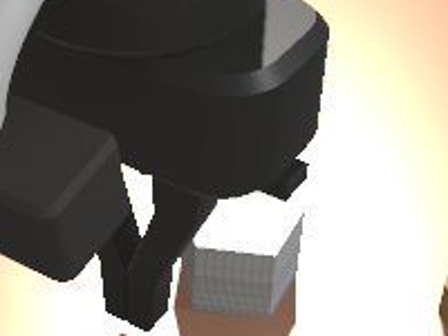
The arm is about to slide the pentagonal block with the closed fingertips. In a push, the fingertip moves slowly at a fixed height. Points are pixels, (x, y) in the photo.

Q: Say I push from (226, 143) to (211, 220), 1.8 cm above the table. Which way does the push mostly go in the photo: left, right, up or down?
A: down

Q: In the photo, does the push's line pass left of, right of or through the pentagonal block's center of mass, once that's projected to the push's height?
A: Left of it

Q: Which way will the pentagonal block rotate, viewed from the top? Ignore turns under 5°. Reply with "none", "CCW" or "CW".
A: CCW
